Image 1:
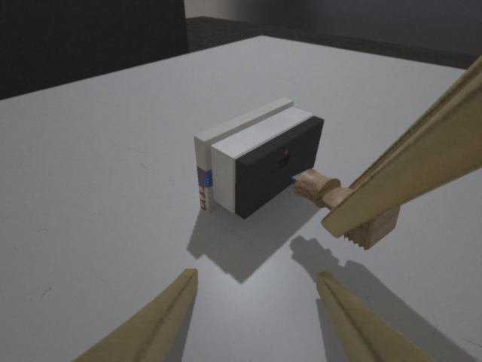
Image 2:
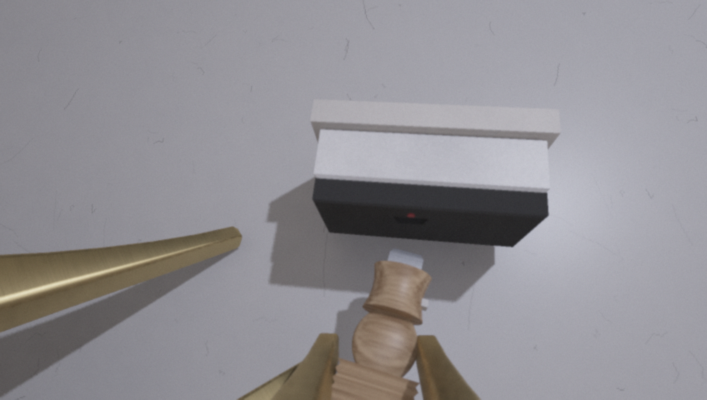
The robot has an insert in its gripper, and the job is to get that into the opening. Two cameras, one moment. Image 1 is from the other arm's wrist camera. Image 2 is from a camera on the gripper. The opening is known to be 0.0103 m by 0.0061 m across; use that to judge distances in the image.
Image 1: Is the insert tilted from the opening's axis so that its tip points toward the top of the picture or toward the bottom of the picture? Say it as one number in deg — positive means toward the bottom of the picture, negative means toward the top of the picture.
+2
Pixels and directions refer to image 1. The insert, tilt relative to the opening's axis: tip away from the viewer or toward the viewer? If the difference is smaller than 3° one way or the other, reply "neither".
Away
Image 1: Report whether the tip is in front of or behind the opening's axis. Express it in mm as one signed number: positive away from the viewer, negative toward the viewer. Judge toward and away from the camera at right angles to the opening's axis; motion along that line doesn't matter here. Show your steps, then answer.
Image 1: tip at (297, 178), opening at (284, 163)
Image 2: tip at (406, 254), opening at (410, 221)
Let g be the gap along the axis, d the offset away from image 1's camera, and s the offset downward in image 1
s ≈ 3.6 mm
In image 1 it looks 9.0 mm out along the axis: 0.9 g + 0.44 d - 0.01 s = 9.0
In image 2 it looks -0.4 mm across the axis (right is positive): 0.76 d - 0.65 s = -0.4
Solving: g = 8.8 mm, d = 2.6 mm
So: +2.6
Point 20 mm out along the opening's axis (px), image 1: (320, 181)
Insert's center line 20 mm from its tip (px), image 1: (332, 195)
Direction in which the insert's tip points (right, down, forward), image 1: [-0.59, -0.36, 0.72]
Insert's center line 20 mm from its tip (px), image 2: (390, 322)
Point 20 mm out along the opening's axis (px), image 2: (405, 291)
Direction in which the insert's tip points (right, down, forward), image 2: [0.28, -0.83, 0.48]
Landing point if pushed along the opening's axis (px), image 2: (408, 225)
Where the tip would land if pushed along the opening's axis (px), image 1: (282, 170)
